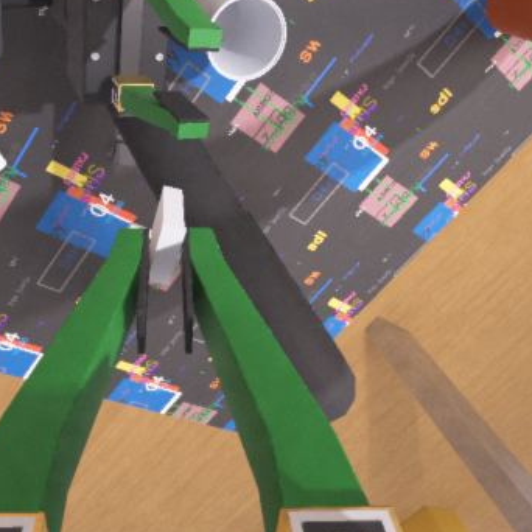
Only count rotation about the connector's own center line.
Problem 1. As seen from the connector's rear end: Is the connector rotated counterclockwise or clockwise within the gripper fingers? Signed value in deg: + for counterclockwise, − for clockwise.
-13.4
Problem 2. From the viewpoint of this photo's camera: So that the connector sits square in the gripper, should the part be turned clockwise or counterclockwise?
counterclockwise
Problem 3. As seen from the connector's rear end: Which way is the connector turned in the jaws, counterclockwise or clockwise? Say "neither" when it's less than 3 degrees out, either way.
clockwise
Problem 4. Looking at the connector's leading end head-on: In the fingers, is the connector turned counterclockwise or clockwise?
counterclockwise
